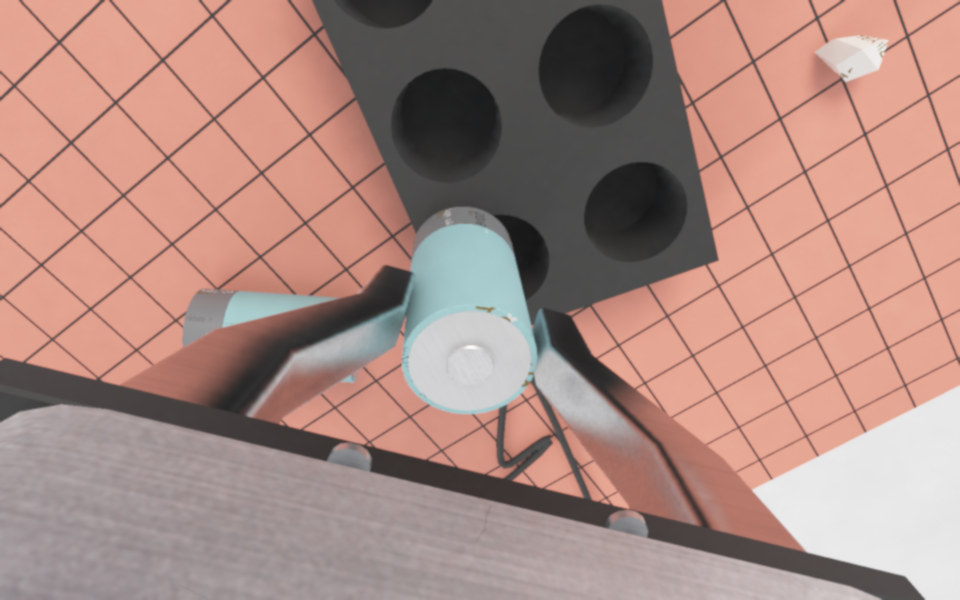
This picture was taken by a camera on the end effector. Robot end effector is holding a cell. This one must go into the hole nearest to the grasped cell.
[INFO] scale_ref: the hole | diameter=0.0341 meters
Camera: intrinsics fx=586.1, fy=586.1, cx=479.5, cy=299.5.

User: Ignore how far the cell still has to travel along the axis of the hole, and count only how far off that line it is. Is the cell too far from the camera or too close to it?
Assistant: Too close to the camera, by 5.7 mm.
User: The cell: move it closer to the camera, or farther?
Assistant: Farther
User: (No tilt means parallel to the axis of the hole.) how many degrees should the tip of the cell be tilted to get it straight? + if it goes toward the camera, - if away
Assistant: -6°
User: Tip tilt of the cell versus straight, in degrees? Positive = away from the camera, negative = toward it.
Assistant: -6°
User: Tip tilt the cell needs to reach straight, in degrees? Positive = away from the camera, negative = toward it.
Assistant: +6°
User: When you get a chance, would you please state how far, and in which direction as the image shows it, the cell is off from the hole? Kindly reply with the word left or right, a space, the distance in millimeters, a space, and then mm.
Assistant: left 12.2 mm
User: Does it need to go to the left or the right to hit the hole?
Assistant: right
